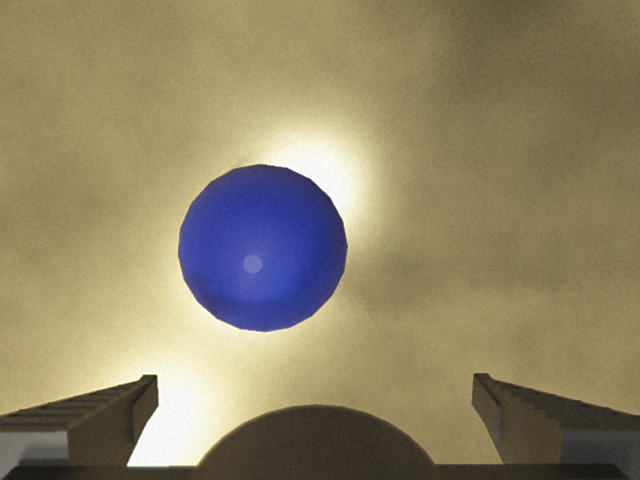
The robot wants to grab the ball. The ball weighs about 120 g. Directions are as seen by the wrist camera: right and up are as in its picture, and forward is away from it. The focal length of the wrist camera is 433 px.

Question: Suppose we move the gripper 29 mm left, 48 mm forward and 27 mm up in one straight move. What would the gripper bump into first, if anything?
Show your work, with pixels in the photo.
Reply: Path of the gripper's tip: [316, 389] to [252, 293]
Height above the table: 86 mm to 34 mm
Nothing is in the way.
Answer: Nothing

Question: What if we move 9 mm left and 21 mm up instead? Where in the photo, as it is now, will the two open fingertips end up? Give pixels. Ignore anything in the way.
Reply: [131, 326] and [444, 326]
